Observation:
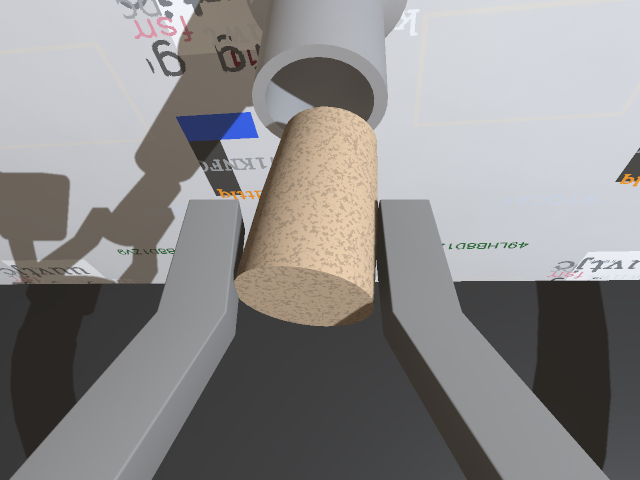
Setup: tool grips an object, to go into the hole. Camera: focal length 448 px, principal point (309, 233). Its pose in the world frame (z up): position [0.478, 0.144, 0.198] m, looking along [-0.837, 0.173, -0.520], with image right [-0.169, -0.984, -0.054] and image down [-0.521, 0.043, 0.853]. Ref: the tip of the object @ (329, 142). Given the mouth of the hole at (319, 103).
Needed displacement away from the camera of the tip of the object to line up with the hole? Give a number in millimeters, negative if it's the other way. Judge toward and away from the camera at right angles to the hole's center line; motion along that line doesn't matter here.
-4.4

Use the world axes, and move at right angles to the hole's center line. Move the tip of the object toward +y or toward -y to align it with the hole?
+y

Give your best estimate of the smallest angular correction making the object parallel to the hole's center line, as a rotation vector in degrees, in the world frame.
[5, -1, 0]

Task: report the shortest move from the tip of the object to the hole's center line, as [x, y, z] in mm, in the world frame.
[4.8, 2.1, 0.0]

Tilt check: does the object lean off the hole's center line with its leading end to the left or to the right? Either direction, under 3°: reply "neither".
right
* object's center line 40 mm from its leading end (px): (303, 298)
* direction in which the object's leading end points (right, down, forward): [0.15, -0.84, 0.51]

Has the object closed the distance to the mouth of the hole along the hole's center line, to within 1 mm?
no
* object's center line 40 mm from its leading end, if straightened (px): (323, 300)
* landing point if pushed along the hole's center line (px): (330, 117)
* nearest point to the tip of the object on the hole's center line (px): (317, 128)
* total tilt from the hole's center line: 6°
